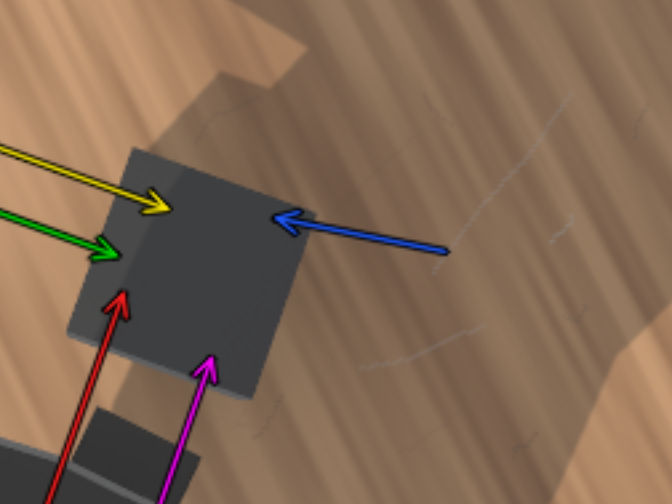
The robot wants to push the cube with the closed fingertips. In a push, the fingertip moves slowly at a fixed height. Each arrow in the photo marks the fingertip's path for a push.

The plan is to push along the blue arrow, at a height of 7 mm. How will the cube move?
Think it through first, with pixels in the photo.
The push goes from [445, 251] to [276, 218].
In the photo, it goes mostly left.
The center of mass is at [187, 277]. Projected to the push's height, it's at [184, 280].
The push's line passes above the center of mass.
Pushing left, above the center of mass, turns it counterclockwise.
Answer: It slides, and turns counterclockwise by about 20° (seen from above).
